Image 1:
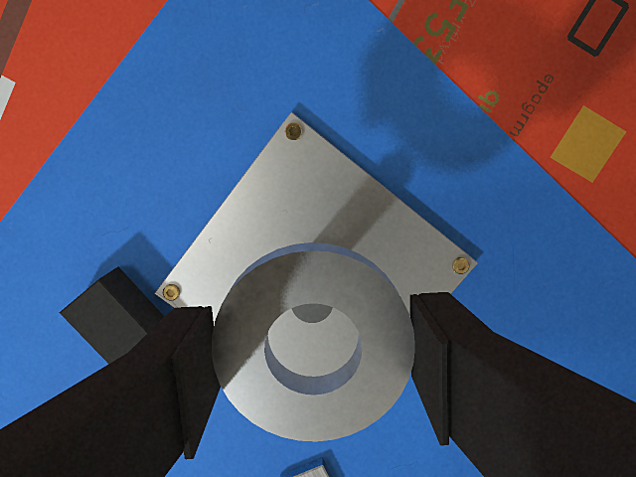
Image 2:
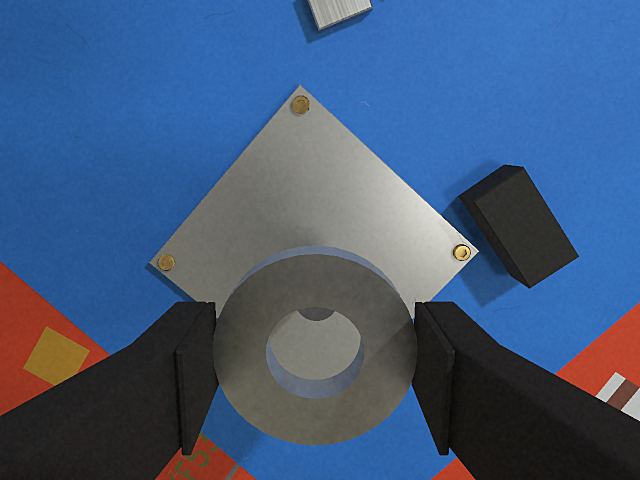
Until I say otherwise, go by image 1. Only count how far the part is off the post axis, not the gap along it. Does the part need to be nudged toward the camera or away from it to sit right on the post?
Away from it
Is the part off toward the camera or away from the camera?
toward the camera
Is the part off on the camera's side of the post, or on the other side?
the camera's side
